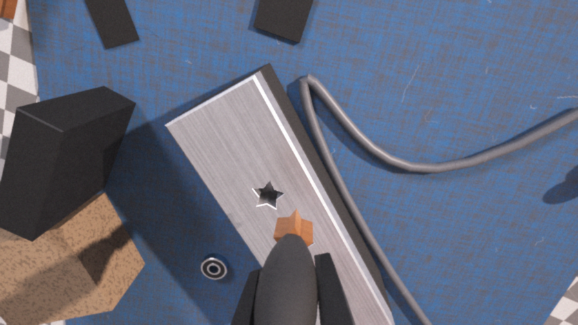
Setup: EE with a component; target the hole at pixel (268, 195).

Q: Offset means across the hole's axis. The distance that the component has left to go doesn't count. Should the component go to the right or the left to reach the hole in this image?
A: The left

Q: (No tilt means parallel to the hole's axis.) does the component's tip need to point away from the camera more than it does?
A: no
